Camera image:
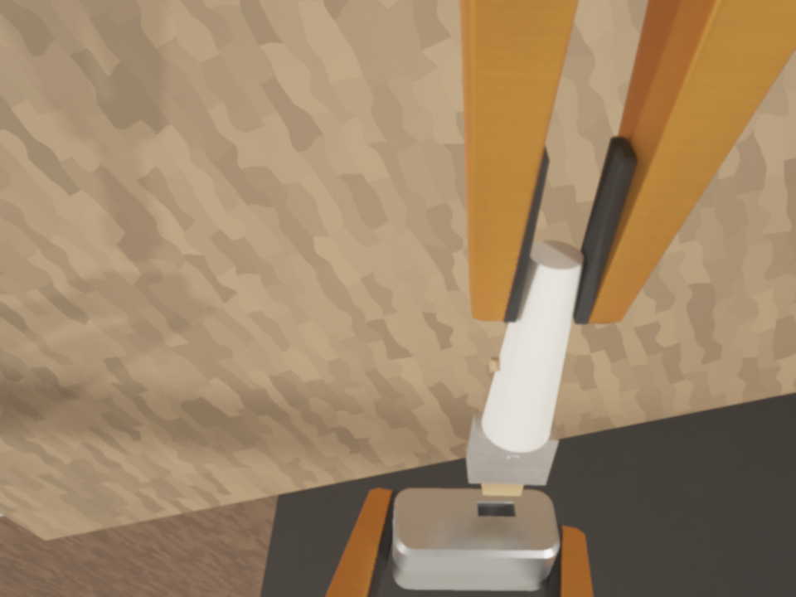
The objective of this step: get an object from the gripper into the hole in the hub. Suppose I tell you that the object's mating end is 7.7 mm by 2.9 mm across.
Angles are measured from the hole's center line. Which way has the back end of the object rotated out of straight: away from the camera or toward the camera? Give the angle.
Away from the camera, 4°
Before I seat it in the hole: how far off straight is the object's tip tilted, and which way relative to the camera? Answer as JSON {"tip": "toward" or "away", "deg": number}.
{"tip": "toward", "deg": 4}
